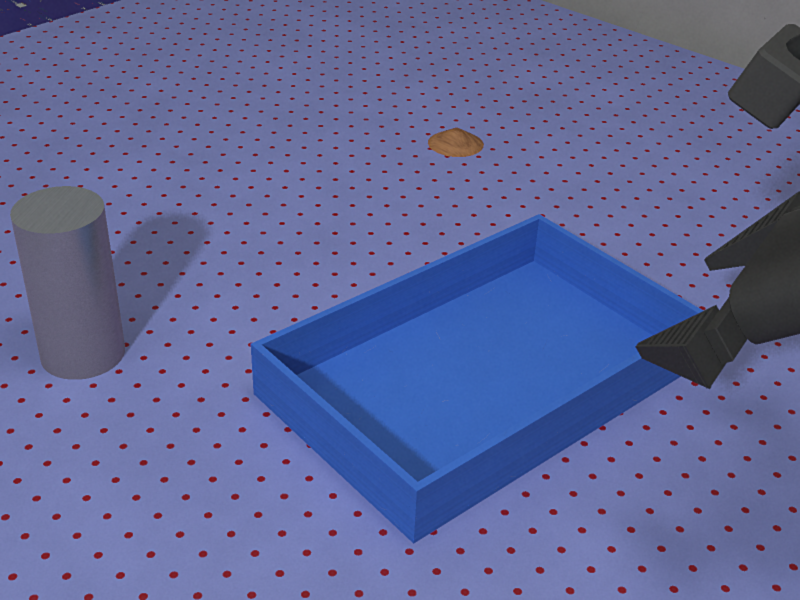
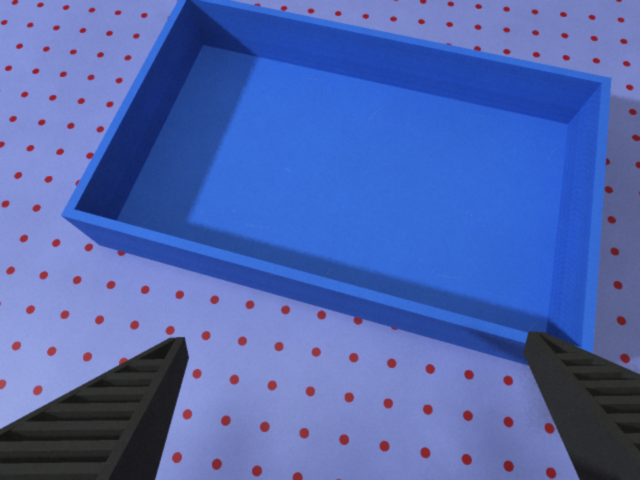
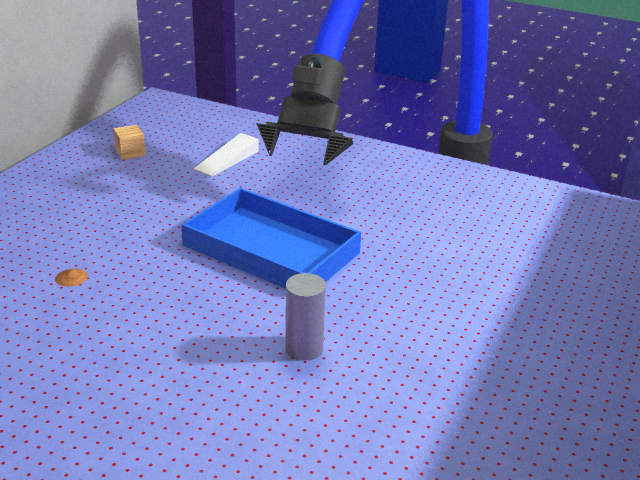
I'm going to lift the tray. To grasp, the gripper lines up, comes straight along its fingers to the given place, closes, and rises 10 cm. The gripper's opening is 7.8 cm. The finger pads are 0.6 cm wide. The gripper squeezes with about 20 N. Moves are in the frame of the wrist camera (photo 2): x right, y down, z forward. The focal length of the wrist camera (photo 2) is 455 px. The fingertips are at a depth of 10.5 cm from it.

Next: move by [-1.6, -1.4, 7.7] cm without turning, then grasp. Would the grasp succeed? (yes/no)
no

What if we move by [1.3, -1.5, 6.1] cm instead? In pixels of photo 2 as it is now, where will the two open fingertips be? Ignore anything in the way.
[272, 267] and [486, 263]

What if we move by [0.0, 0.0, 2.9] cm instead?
[215, 324] and [480, 320]

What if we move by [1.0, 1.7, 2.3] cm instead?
[245, 389] and [523, 385]

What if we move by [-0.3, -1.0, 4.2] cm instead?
[214, 287] and [455, 283]
